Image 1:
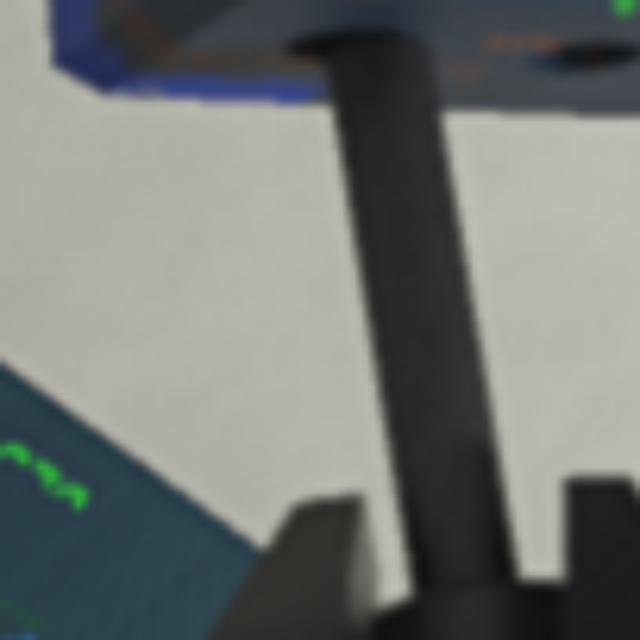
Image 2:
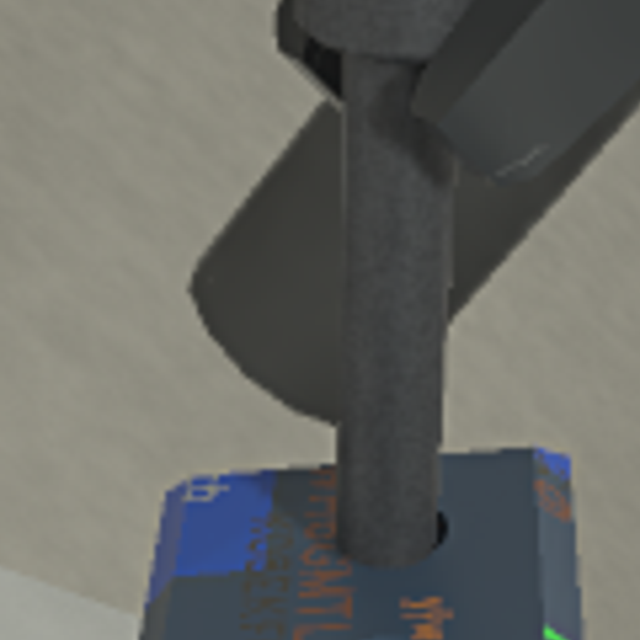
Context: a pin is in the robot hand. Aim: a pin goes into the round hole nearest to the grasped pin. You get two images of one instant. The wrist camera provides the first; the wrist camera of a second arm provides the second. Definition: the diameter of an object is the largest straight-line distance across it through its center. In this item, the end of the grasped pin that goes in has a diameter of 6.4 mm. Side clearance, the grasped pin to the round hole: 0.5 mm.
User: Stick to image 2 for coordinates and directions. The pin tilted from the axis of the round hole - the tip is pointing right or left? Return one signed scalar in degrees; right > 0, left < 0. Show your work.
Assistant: Tip at (385, 541)
30 mm back along its center line: (401, 67)
If it were straight, that would be at (323, 67)
The difference has a component of 77.5 px right
At about 18.24 px/mm, that's 77.5 / 18.24 = 4.2 mm
Its back end leans asin(4.2 / 30) = 8° that way, so its tip points left
So: -8
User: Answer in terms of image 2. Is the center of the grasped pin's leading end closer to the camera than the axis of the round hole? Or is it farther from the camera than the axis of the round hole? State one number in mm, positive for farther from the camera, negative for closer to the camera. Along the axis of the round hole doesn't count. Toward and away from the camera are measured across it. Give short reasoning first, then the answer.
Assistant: Image 2: tip at (385, 541), round hole at (391, 532)
Image 1: tip at (378, 58), round hole at (347, 45)
Let g be the gap along the axis, d the offset away from image 2's camera, and s the offset to the right in image 2
s ≈ -0.4 mm
In image 2 it looks -0.5 mm out along the axis: 0.86 g + 0.51 d = -0.5
In image 1 it looks 1.7 mm across the axis (right is positive): -0.93 d + 0.37 s = 1.7
Solving: g = 0.6 mm, d = -2.0 mm
So: -2.0
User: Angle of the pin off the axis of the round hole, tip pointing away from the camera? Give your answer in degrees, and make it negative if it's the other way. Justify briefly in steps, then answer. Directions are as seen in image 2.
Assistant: If it were straight, the pin would be seen about 59° from end-on
It's seen about 58° from end-on
Its back end leans 59 - 58 = 1° closer to the camera, so its tip points farther from the camera
So: 1
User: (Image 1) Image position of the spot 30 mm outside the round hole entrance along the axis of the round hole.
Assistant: (392, 563)
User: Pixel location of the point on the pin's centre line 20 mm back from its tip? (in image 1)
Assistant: (433, 389)
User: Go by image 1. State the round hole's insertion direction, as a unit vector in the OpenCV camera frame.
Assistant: [-0.09, -1.00, 0.02]
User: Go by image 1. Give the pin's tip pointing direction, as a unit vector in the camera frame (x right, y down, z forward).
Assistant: [-0.17, -0.98, 0.14]
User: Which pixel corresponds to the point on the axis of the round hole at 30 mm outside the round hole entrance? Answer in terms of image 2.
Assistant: (331, 64)
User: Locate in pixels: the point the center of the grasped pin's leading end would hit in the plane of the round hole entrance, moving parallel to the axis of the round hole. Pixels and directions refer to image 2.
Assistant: (386, 549)
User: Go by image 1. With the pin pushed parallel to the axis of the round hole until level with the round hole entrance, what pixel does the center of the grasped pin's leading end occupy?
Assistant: (377, 48)
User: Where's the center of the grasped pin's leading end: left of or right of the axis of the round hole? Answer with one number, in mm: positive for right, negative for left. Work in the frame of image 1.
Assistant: 1.7
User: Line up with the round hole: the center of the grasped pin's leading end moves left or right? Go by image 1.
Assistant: left
